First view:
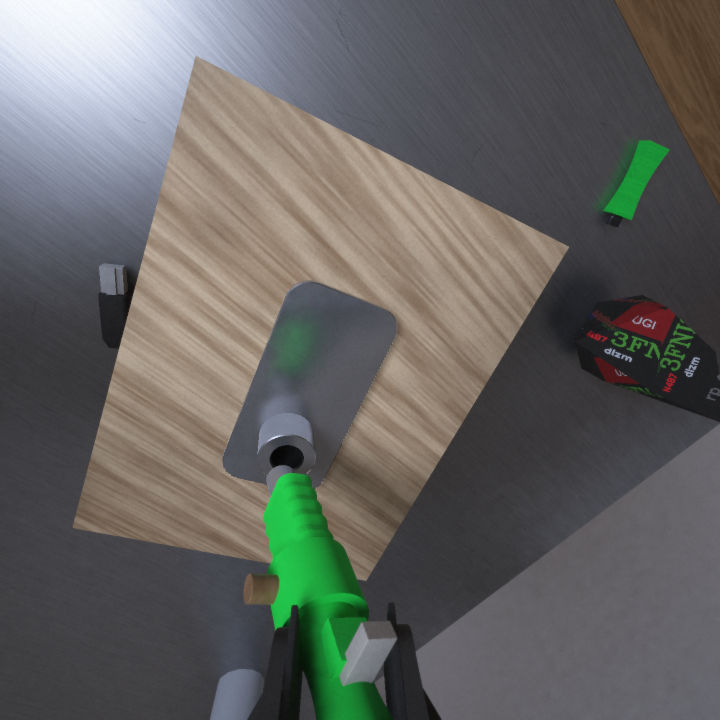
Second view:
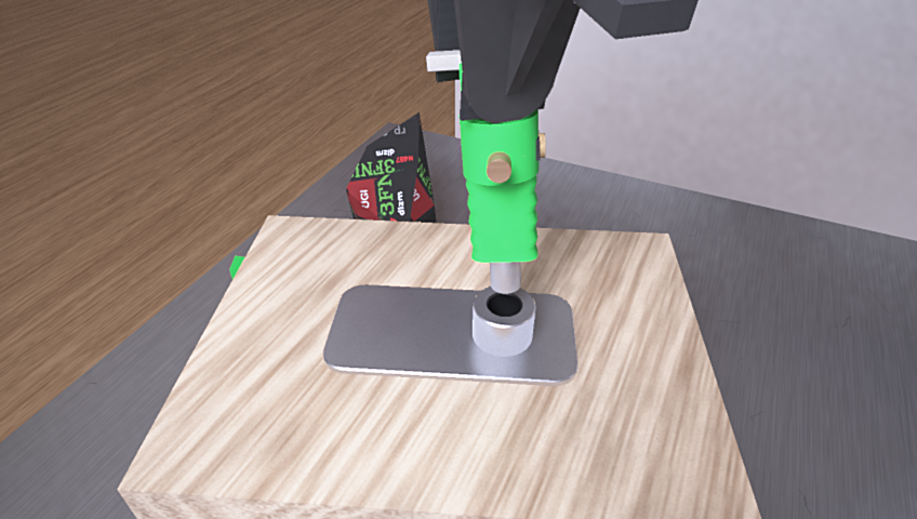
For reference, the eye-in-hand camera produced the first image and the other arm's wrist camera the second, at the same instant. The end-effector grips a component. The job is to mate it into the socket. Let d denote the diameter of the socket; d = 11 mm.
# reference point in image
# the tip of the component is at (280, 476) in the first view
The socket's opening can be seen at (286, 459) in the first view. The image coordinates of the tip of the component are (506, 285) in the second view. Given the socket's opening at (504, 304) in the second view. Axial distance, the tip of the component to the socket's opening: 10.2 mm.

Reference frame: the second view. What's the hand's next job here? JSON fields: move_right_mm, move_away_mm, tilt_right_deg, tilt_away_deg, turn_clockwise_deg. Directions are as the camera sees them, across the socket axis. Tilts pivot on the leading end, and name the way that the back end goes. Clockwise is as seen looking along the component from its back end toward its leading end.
{"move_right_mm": -0.1, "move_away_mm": 2.2, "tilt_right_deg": 6, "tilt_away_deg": -9, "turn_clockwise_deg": 0}
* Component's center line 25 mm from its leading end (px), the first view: (296, 530)
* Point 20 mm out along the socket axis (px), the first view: (287, 498)
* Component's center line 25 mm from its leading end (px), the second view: (502, 214)
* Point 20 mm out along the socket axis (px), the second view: (507, 257)
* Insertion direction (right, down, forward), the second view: [0.00, 0.77, 0.64]
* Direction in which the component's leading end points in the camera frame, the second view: [0.08, 0.87, 0.49]
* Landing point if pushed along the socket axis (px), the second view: (504, 308)
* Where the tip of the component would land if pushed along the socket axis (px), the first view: (280, 457)
